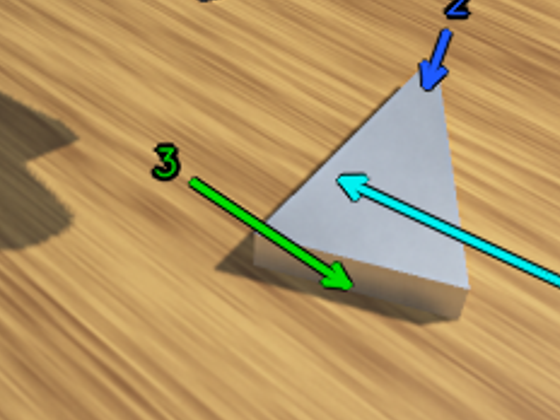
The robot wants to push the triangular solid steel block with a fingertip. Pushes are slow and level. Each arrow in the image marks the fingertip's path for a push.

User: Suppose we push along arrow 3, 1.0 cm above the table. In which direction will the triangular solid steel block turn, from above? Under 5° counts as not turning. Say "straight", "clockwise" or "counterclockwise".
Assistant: counterclockwise
